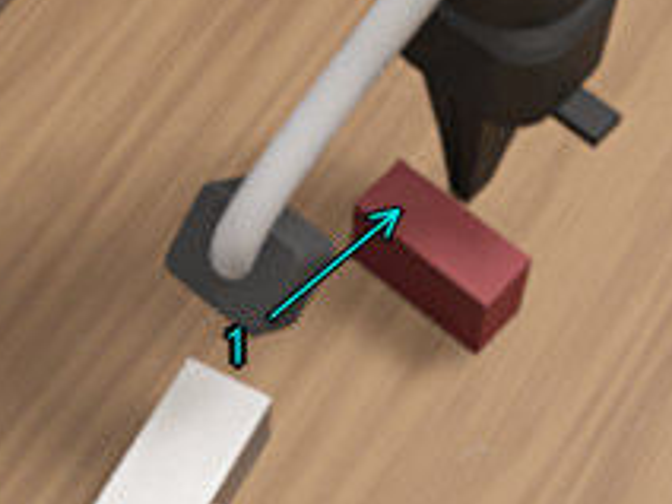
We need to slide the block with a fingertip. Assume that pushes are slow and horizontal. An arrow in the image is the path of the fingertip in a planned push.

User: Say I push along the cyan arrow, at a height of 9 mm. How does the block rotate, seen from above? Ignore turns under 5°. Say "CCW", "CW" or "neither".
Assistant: CW
